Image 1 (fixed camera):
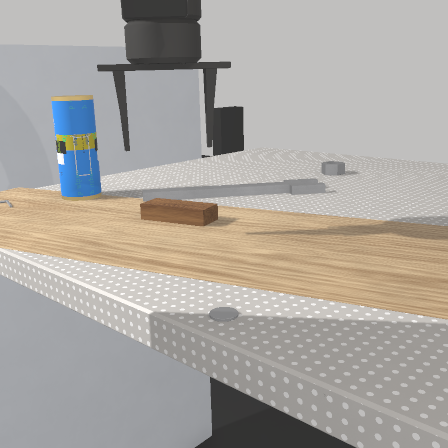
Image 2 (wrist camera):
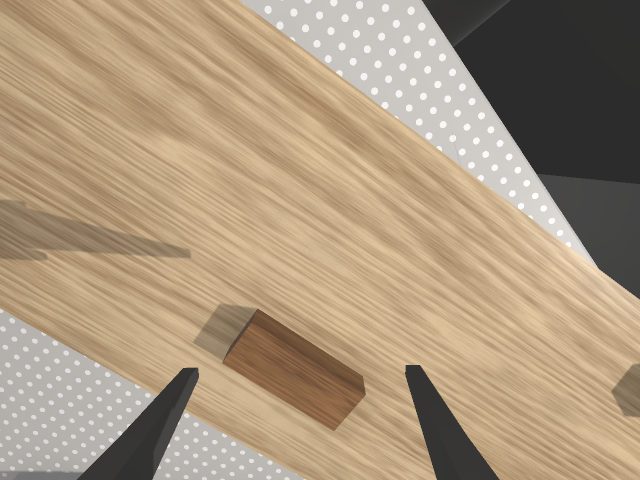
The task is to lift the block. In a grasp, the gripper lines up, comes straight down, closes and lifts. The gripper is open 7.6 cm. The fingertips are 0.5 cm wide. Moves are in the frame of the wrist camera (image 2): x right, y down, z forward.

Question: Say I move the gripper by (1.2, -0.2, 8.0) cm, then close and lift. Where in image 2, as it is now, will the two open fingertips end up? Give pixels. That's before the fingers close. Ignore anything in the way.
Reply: (264, 317) and (392, 316)

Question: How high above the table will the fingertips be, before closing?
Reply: 0.8 cm

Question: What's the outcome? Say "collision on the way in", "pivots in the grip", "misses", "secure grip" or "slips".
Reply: collision on the way in
